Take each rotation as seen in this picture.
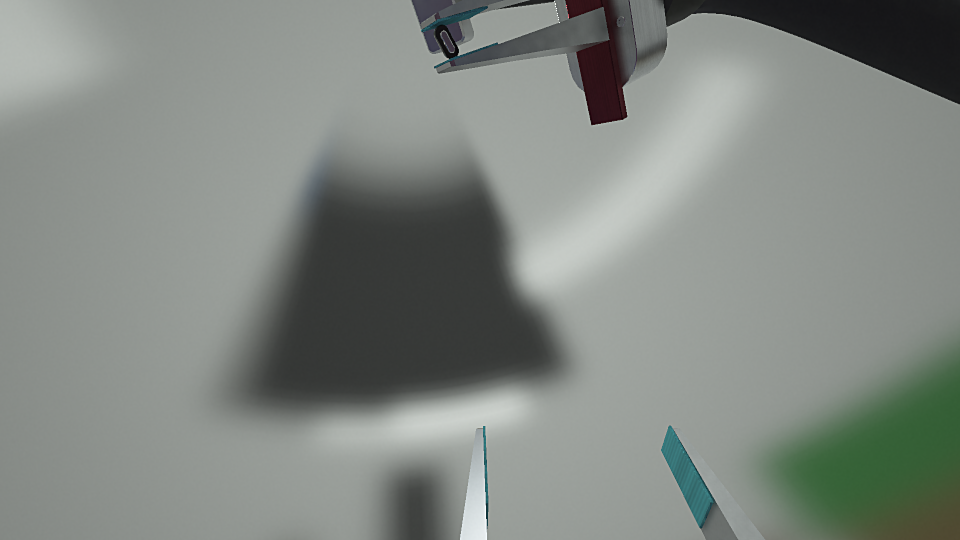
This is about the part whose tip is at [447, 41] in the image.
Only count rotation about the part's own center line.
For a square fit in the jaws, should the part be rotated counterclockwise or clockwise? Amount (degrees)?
clockwise, 12 deg

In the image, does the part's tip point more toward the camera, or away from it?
toward
